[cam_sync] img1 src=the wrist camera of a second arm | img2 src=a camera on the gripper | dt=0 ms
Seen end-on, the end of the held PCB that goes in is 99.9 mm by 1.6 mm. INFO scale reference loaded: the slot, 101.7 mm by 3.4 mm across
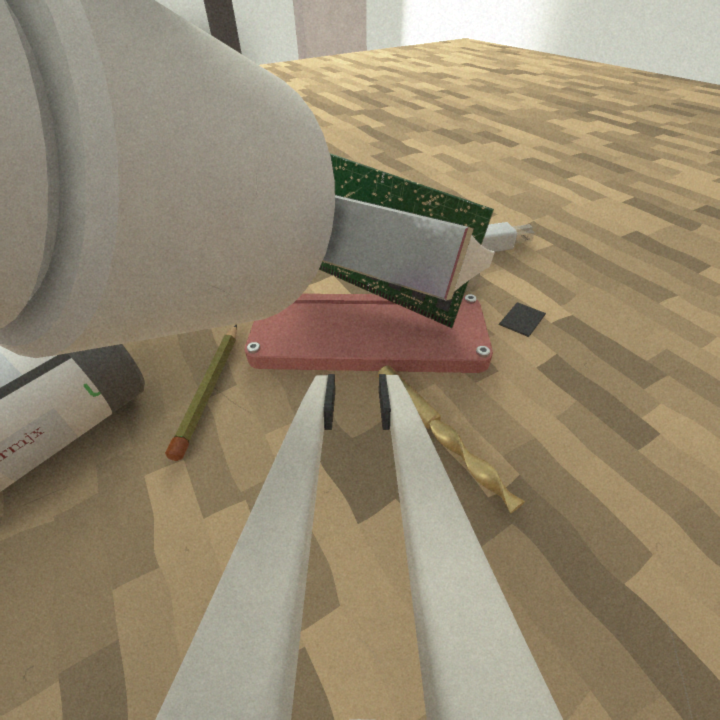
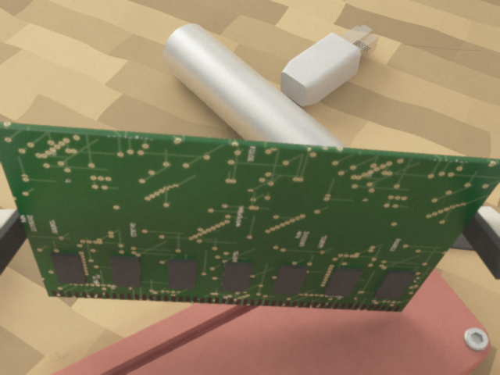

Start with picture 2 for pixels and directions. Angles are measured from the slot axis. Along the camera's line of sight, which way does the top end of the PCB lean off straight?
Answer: Away from the camera
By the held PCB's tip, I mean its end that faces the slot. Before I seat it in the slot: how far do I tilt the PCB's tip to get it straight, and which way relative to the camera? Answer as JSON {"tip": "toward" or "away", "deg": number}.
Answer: {"tip": "away", "deg": 2}
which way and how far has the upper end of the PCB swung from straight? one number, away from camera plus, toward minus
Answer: +2°
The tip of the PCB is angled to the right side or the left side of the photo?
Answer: It is angled to the left side.
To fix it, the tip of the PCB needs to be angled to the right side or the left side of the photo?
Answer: It needs to be angled to the right side.
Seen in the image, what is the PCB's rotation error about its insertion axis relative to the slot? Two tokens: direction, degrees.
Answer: clockwise 28
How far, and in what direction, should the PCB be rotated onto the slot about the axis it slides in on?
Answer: 28 degrees counterclockwise
